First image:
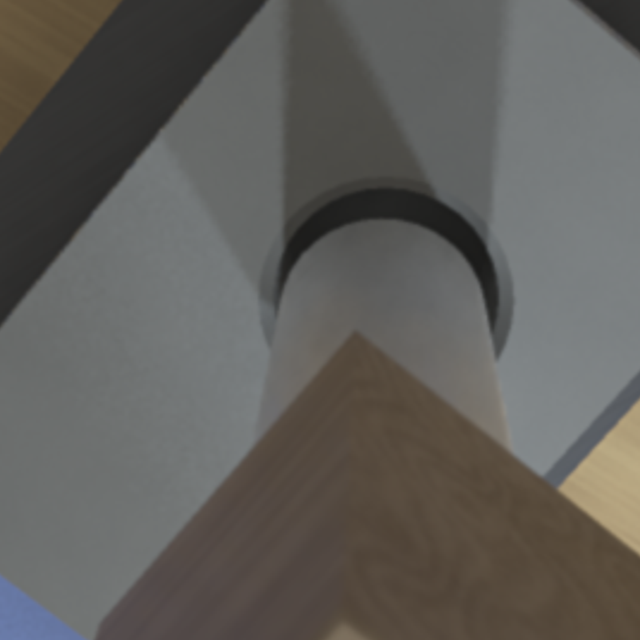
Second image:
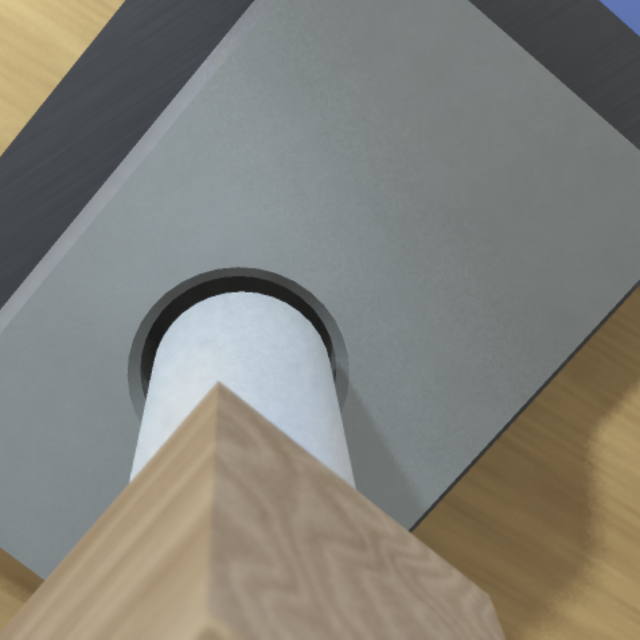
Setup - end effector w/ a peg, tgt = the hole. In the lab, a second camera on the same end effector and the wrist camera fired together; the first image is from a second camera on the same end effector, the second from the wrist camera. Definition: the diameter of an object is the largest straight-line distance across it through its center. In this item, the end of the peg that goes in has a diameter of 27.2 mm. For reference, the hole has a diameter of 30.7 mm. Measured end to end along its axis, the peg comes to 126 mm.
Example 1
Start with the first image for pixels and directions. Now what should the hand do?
It's lined up and straight, so push it straight in.

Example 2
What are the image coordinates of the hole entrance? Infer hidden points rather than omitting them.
[386, 301]

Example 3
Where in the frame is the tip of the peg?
[382, 313]

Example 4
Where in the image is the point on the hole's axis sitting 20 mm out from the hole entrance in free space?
[384, 349]

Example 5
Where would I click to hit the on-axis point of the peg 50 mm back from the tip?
[382, 466]

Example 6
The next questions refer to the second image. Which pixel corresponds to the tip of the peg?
[241, 374]

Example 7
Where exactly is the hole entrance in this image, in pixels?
[238, 375]

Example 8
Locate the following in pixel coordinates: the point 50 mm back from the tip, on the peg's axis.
[241, 503]

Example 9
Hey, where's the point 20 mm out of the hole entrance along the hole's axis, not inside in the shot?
[240, 420]

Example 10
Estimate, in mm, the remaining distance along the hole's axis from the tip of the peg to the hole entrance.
2.6 mm

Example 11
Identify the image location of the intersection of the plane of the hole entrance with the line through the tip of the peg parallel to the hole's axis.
[241, 369]

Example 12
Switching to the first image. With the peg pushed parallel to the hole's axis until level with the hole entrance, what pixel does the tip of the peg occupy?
[382, 308]

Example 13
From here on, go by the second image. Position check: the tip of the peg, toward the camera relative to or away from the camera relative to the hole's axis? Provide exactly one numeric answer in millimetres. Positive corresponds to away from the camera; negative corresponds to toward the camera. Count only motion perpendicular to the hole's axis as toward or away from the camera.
-0.9

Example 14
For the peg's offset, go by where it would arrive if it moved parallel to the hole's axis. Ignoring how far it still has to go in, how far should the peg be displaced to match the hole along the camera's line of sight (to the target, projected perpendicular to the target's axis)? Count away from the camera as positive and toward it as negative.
+0.9 mm

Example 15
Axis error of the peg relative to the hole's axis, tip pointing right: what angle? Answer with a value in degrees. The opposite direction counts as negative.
1
